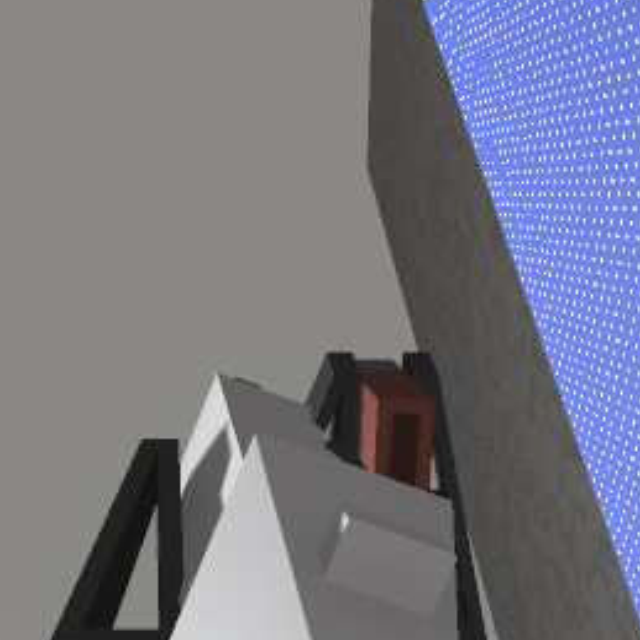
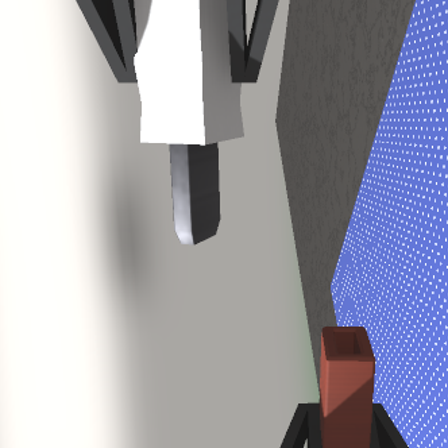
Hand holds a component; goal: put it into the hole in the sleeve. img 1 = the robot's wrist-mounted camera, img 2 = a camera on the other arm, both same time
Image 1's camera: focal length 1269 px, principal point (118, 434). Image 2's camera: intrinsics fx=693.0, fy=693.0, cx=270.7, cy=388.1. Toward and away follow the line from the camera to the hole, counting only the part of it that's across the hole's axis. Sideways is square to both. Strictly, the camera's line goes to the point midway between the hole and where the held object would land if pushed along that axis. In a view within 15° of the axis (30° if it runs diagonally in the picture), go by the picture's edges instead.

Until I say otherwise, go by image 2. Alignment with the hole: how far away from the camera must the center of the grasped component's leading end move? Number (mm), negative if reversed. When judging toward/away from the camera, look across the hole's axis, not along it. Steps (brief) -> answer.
Image 2: tip at (198, 239), hole at (347, 340)
Image 1: tip at (229, 416), hole at (404, 453)
Let g be the gap along the axis, d the offset away from image 2's camera, and s the offset to the right in image 2
s ≈ -19.0 mm
In image 2 it looks 12.3 mm out along the axis: 0.94 g + 0.35 d + 0.04 s = 12.3
In image 1 it looks -12.4 mm out along the axis: 0.33 g - 0.75 d + 0.58 s = -12.4
Solving: g = 11.3 mm, d = 6.8 mm
Answer: -6.8

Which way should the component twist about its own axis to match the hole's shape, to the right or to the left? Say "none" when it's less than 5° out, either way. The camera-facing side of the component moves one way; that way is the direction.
right

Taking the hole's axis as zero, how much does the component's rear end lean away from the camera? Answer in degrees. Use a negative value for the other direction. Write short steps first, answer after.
If it were straight, the component would be seen about 77° from end-on
It's seen about 77° from end-on
Its rear end leans 77 - 77 = 0°
Answer: 0

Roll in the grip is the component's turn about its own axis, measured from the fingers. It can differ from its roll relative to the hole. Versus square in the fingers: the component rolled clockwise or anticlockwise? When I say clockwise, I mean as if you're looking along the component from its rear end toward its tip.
clockwise
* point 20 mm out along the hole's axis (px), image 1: (450, 512)
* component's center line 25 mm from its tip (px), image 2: (189, 19)
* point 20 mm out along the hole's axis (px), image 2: (355, 177)
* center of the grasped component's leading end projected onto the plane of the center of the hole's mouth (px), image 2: (202, 322)
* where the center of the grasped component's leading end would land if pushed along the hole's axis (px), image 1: (221, 391)
